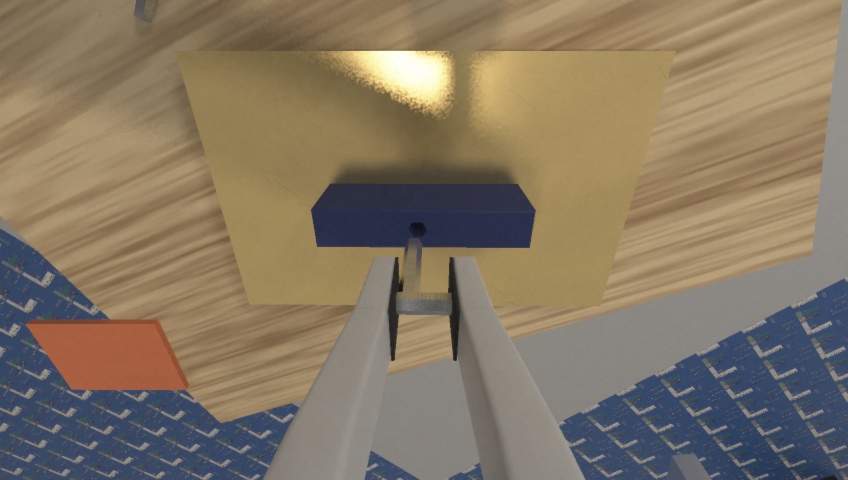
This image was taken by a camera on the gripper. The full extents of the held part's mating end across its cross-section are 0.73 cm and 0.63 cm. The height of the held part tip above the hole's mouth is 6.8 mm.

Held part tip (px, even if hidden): (413, 244)
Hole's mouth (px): (417, 230)
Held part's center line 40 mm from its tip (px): (408, 303)
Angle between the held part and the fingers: 1°
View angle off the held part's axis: 29°
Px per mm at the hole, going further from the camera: 2.1
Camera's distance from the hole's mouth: 15.4 cm
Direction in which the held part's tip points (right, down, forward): [0.02, -0.47, 0.88]
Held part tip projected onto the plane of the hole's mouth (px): (414, 236)

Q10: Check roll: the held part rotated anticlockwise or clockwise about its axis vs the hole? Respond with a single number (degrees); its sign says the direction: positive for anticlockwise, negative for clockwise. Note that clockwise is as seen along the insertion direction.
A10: 0

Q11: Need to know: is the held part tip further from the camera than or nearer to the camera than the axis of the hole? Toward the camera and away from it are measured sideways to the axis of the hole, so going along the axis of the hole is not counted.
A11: Further

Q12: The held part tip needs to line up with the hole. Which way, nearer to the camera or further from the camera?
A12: Nearer

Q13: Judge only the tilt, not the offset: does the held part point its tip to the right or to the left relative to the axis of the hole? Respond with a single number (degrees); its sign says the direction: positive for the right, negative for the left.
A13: 1

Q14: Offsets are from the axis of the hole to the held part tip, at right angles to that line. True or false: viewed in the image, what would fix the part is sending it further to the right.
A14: True

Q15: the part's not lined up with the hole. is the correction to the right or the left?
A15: to the right
